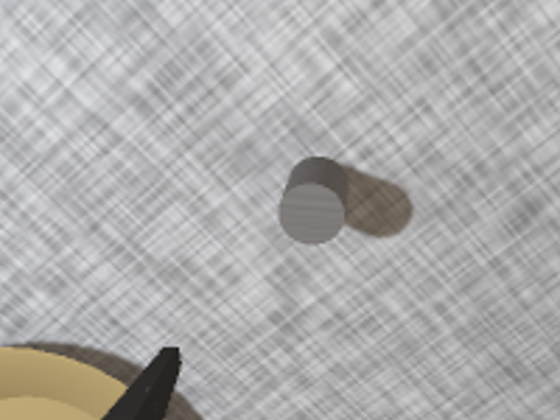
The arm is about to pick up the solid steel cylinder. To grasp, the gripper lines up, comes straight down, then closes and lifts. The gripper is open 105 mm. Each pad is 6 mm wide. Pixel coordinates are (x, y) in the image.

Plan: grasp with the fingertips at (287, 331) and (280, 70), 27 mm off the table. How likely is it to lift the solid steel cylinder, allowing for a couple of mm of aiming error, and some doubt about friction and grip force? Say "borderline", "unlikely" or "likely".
borderline
